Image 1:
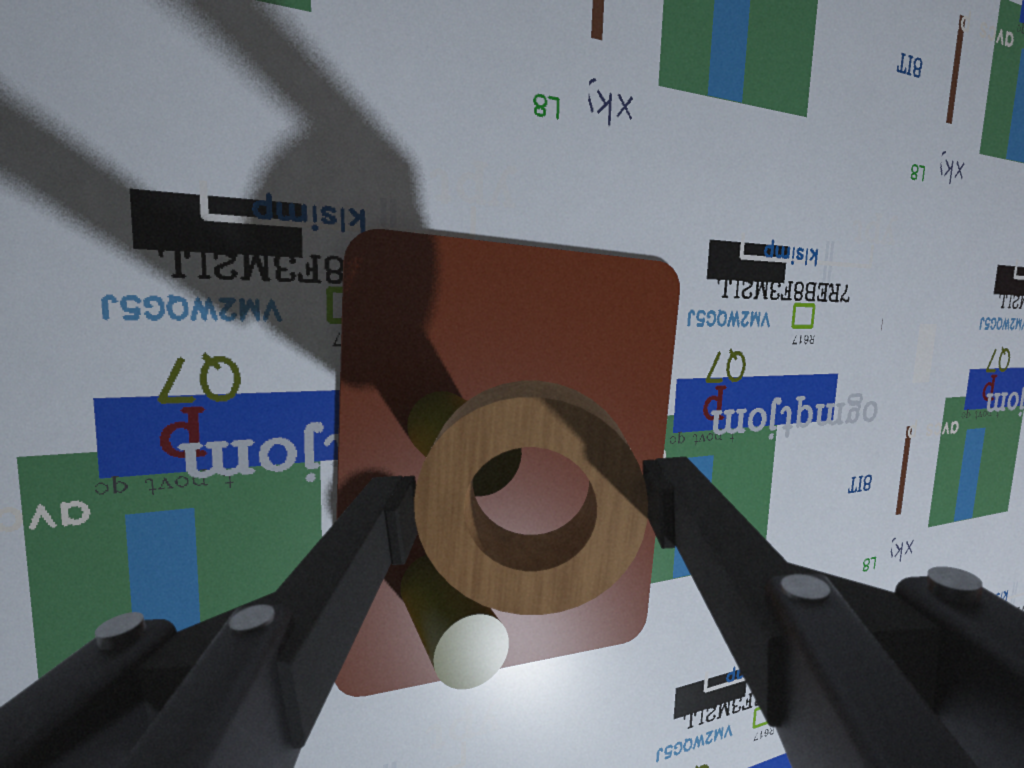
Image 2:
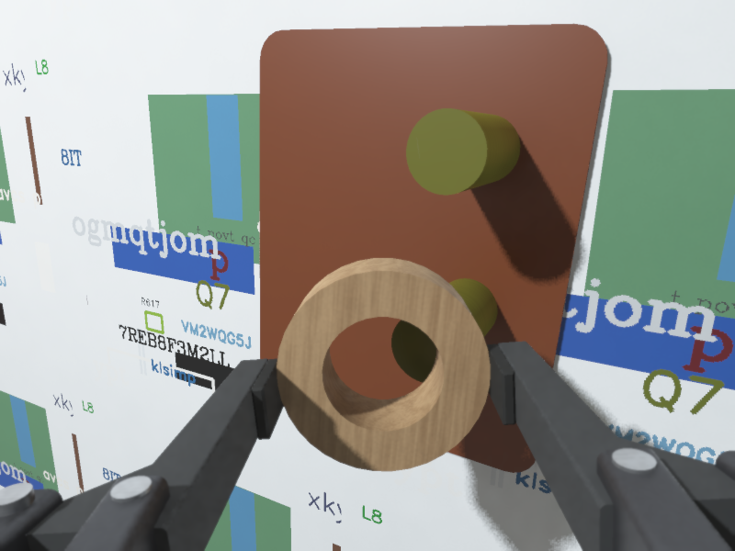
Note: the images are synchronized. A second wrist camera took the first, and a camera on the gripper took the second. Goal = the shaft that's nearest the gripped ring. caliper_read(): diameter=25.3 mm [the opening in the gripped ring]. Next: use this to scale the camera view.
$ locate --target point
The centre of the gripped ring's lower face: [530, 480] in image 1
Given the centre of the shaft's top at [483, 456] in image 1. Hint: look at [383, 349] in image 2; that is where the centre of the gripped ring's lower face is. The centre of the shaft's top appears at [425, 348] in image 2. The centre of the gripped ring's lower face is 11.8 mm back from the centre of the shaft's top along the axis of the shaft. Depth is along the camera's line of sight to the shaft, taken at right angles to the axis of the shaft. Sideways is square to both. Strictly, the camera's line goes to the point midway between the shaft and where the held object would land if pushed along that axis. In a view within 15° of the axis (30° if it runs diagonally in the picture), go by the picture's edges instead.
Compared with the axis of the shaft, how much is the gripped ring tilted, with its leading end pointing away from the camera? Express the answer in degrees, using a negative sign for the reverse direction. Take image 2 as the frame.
19.6
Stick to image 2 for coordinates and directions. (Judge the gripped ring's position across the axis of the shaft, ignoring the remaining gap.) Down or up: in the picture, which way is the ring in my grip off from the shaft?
up
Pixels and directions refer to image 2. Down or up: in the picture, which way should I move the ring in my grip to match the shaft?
down
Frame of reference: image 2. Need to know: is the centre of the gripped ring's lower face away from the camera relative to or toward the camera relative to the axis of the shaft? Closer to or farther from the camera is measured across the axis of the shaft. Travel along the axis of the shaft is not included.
away
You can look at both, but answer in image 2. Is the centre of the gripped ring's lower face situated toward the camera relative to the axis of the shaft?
no
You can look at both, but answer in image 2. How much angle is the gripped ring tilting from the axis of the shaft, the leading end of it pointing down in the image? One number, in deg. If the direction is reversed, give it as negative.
-16.1
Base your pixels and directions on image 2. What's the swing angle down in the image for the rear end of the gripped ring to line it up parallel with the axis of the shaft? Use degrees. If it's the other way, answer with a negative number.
-16.1
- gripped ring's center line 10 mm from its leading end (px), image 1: [530, 499]
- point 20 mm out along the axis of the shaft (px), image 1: [519, 482]
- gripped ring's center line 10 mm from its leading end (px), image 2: [382, 365]
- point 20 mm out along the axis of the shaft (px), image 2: [393, 380]
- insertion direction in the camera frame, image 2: [0.45, -0.23, 0.86]
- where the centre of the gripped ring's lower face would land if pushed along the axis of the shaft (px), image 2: [402, 333]
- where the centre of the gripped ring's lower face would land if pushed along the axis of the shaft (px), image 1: [509, 465]
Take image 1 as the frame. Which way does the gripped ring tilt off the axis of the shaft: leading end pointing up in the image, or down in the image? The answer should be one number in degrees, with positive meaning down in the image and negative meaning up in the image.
-3.0
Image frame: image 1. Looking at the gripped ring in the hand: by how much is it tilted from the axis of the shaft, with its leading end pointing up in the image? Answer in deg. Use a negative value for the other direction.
3.0
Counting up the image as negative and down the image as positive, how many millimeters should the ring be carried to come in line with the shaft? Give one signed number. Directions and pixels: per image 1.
-3.0 mm
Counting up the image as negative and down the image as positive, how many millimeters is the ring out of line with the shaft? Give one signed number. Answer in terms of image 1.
+3.0 mm
